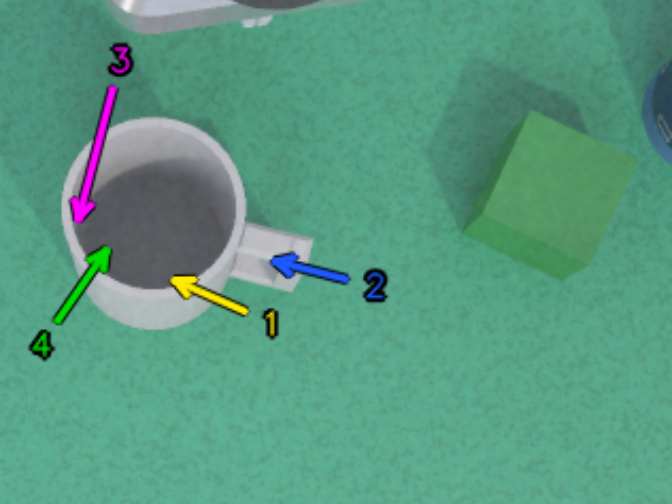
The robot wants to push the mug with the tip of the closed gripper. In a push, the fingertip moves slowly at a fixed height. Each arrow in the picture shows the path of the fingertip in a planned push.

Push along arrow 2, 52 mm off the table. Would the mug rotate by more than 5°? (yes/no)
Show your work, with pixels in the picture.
The push goes from [345, 279] to [275, 261].
In the picture, it goes mostly left.
The center of mass is at [168, 237].
The push's line passes through the center of mass.
Pushing left, through the center of mass, slides it with almost no turn.
Answer: no
